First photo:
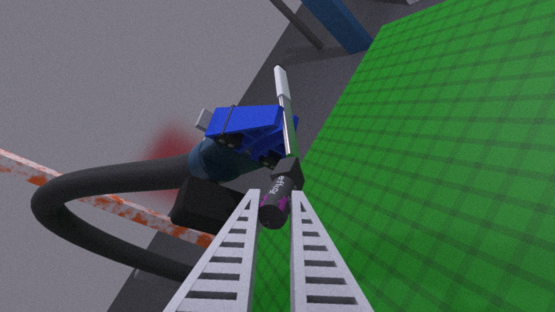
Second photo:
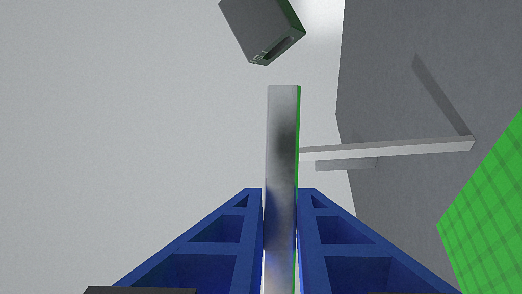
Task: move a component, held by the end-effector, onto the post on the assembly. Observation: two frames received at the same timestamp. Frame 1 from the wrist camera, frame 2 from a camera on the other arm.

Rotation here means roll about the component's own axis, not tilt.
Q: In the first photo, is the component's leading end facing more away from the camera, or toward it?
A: Away

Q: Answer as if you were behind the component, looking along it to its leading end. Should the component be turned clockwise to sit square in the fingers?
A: Yes

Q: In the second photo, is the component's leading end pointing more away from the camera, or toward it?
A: Toward
